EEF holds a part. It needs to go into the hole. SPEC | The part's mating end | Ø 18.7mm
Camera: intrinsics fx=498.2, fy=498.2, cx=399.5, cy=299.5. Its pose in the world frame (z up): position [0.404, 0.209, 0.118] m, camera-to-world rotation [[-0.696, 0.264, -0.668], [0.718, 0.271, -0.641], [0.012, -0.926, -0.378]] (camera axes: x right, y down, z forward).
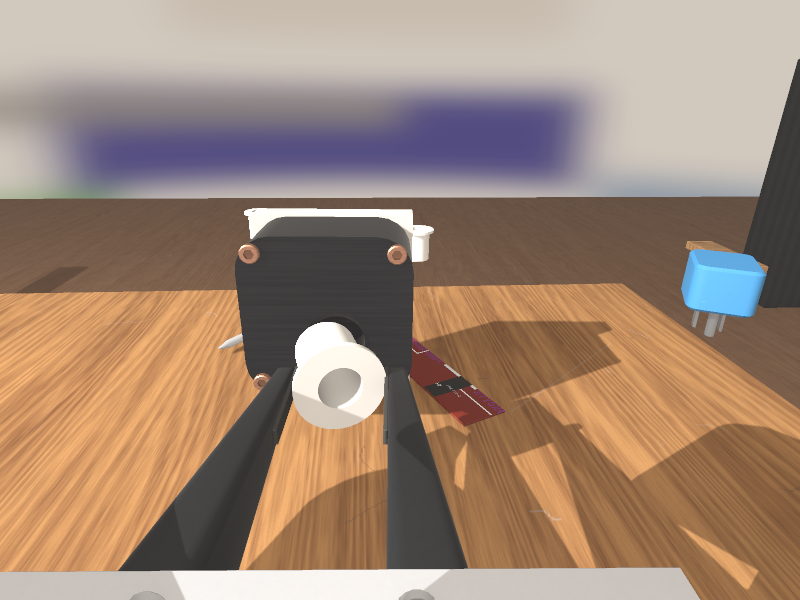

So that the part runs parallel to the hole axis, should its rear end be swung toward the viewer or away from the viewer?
Away

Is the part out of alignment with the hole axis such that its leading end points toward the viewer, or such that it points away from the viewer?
Away

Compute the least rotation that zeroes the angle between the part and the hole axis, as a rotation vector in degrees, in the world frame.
[-1, 1, -17]

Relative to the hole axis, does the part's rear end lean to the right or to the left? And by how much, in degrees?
Right, 16°

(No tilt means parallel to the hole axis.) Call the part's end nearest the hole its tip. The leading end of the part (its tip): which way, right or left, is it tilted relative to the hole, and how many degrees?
Left, 16°

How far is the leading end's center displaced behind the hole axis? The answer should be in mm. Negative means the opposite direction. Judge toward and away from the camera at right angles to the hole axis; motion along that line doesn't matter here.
-6.0

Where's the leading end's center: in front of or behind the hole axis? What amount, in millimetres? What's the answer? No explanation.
In front, 6.0 mm

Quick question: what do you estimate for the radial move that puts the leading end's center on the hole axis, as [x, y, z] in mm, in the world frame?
[-1.1, 1.1, -6.6]

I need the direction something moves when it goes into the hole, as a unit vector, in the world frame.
[-0.71, -0.71, 0.00]
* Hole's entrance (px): (336, 344)
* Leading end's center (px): (325, 349)
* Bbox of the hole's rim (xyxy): [308, 318, 364, 368]
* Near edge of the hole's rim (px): (342, 319)
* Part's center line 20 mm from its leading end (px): (338, 381)
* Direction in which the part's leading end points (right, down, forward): [-0.30, -0.34, 0.89]
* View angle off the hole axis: 28°
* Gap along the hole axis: 16.7 mm
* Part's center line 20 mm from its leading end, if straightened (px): (316, 384)
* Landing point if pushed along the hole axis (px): (331, 326)
